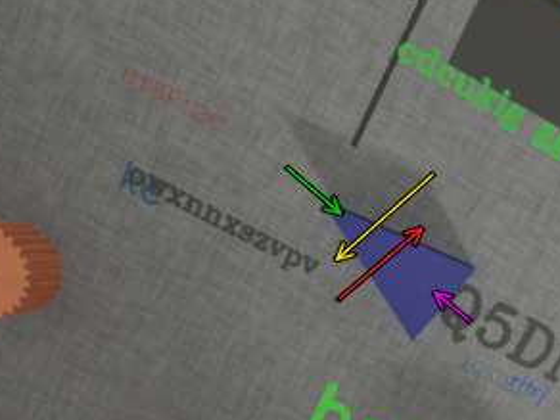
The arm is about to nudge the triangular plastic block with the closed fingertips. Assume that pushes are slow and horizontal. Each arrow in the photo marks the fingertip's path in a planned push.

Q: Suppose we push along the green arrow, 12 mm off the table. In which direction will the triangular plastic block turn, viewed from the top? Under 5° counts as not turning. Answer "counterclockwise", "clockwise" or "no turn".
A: no turn
